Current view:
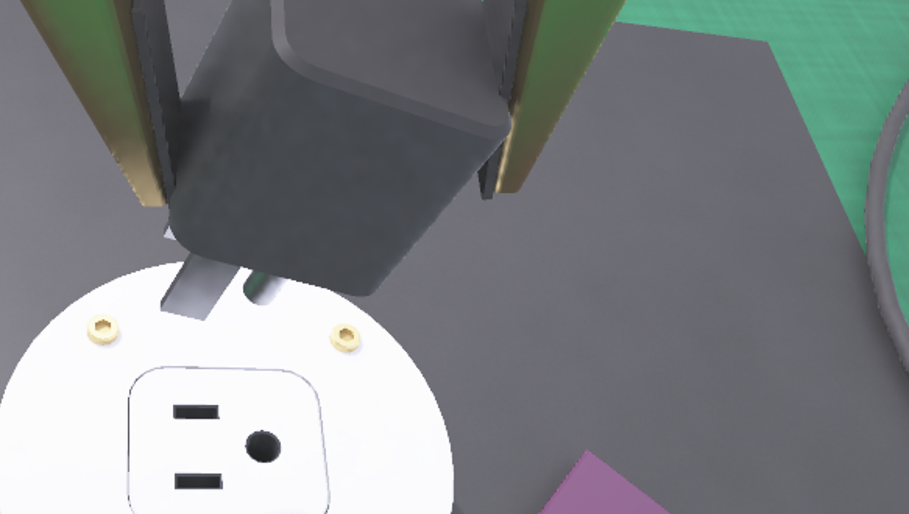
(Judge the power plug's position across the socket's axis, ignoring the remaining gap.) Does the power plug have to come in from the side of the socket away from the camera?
Yes
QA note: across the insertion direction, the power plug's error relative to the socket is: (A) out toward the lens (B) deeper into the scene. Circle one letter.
B
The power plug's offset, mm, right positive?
-8.0 mm
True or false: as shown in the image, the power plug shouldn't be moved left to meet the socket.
True
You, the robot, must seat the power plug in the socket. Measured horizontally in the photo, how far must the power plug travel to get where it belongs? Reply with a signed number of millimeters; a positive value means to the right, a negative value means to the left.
+8.0 mm
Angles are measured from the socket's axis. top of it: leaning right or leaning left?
right
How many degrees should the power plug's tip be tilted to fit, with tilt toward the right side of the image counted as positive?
13°
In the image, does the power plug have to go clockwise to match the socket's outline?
No.
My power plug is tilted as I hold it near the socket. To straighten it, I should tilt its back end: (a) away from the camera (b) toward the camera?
b
